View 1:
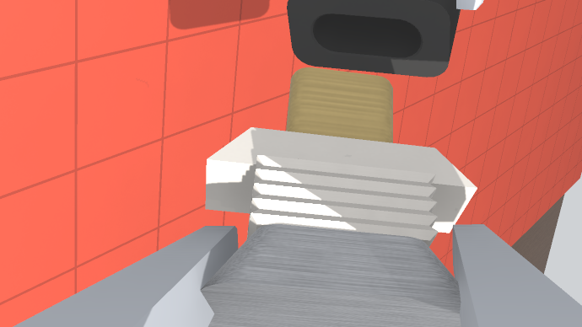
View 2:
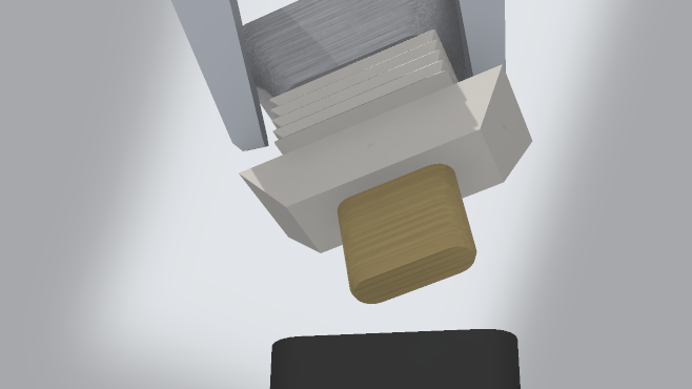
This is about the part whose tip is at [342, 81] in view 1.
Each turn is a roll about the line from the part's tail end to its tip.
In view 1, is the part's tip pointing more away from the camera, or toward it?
away
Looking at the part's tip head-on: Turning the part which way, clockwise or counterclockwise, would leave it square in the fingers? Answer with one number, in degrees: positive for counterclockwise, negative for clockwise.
-14
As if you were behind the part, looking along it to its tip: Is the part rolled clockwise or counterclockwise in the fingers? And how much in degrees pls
clockwise, 14°
